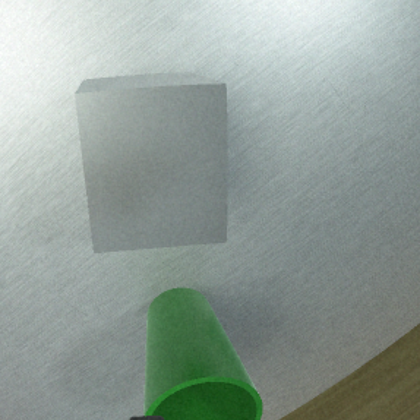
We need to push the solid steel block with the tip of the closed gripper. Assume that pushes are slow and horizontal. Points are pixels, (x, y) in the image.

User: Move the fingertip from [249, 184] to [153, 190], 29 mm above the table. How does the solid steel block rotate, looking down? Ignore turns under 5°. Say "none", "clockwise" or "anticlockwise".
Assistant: clockwise
